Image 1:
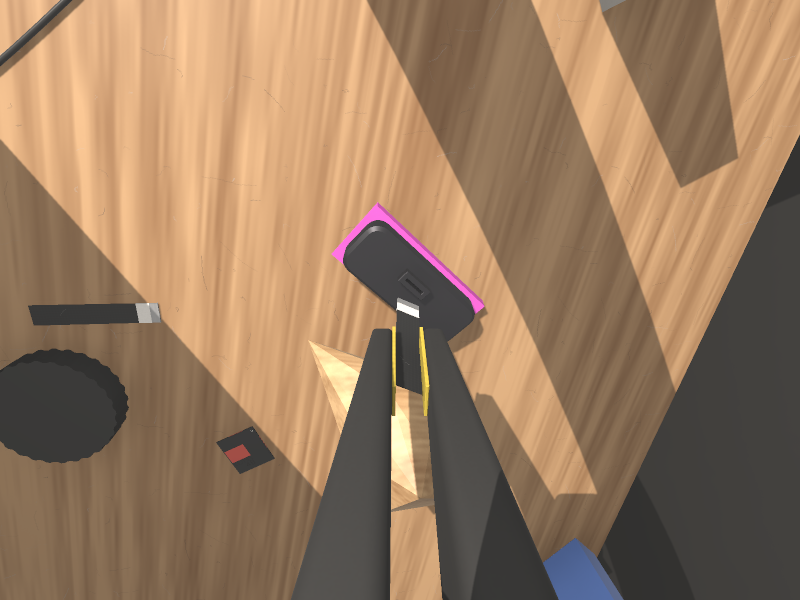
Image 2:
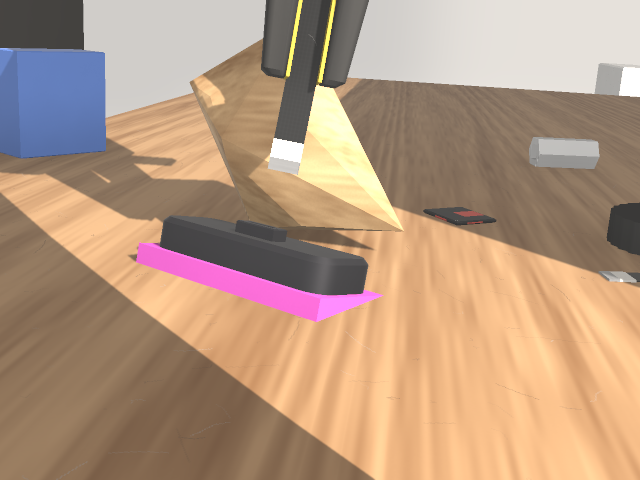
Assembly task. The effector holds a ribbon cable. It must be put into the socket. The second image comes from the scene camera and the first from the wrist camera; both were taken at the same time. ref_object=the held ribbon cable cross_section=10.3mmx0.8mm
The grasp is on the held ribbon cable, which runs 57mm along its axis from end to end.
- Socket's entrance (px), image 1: (414, 286)
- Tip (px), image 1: (408, 302)
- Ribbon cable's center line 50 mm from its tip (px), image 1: (407, 375)
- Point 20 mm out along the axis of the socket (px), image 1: (416, 306)
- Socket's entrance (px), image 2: (262, 224)
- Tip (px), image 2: (282, 171)
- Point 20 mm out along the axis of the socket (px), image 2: (272, 164)
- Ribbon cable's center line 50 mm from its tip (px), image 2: (314, 16)
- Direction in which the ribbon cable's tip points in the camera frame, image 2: [-0.20, 0.98, 0.08]
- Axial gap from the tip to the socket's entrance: 18.1 mm
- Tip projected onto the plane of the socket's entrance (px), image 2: (273, 226)
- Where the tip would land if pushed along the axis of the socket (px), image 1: (406, 284)

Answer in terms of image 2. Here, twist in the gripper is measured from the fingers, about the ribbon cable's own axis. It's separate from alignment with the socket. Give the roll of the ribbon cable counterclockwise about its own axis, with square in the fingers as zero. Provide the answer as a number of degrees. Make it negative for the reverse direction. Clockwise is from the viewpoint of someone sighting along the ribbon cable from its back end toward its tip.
-24

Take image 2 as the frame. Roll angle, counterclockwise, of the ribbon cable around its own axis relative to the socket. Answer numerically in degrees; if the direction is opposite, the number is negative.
19

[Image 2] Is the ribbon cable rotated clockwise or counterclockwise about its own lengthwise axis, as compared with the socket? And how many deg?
Counterclockwise, 19°

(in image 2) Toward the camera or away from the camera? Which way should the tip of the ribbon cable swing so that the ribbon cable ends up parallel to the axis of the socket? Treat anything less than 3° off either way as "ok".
ok

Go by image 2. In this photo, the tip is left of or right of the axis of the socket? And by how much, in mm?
Right, 3.6 mm

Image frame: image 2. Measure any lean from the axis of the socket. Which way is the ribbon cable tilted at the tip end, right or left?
Left

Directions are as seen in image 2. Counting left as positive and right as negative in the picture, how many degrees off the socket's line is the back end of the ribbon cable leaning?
-2°

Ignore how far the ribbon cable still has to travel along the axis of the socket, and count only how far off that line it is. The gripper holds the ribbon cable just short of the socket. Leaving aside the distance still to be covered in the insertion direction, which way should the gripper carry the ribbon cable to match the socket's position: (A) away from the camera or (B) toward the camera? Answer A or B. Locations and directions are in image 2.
A

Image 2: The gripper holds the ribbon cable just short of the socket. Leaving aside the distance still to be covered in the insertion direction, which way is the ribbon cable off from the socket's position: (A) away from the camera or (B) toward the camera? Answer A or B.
B
